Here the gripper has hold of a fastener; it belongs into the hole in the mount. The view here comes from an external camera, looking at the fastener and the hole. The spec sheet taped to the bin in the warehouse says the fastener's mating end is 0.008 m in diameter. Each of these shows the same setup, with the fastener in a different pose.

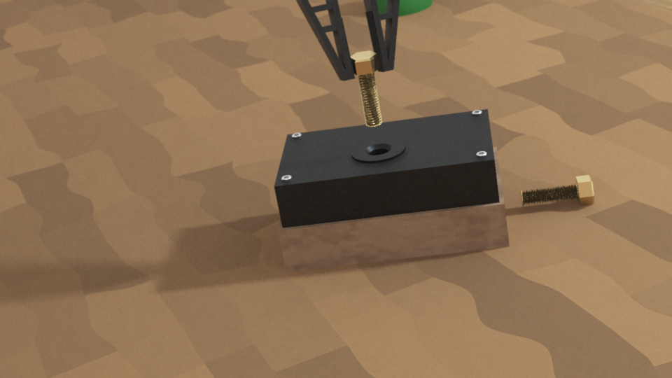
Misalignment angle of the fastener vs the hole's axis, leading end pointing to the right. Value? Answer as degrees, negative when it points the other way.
0

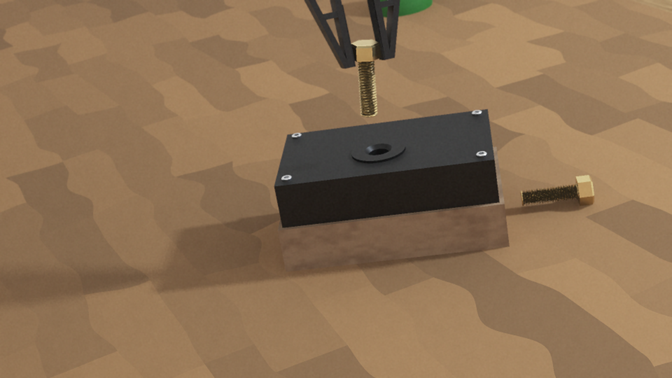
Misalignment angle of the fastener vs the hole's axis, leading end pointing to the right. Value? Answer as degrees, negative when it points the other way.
-6

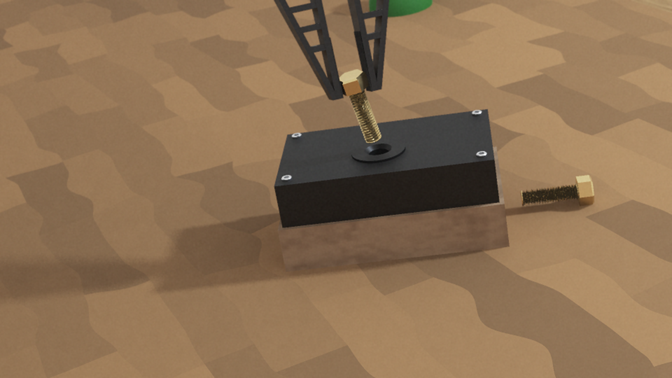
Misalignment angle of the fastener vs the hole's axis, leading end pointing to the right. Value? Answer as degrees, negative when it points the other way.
10

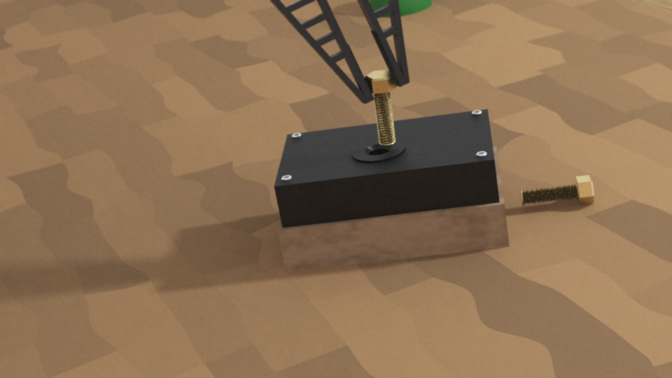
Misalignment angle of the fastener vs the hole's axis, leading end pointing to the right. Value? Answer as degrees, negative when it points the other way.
-2

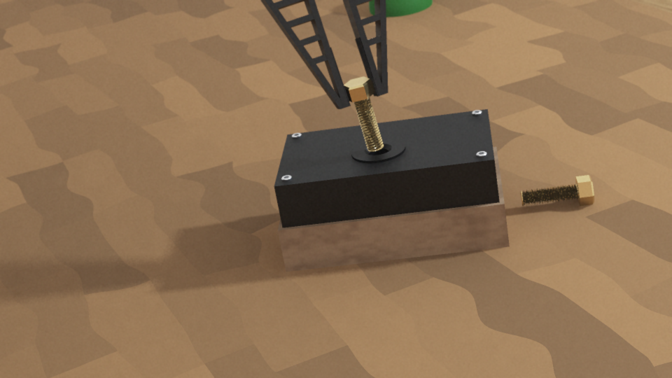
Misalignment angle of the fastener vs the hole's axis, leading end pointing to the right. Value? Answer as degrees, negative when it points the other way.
7

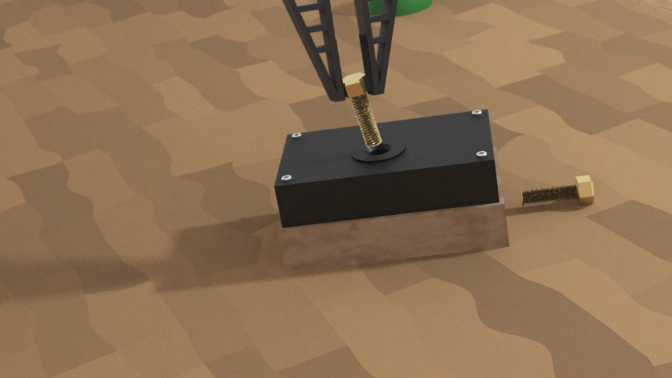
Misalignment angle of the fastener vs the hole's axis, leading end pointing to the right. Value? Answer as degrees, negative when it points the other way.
8

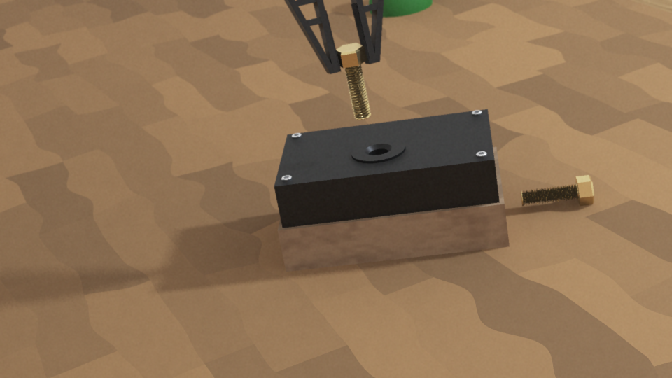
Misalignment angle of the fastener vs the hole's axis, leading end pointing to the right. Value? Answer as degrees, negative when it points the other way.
2

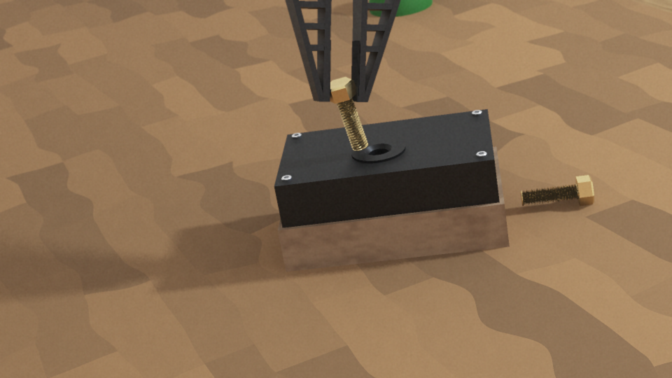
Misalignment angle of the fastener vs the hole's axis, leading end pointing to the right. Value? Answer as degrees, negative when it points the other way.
9
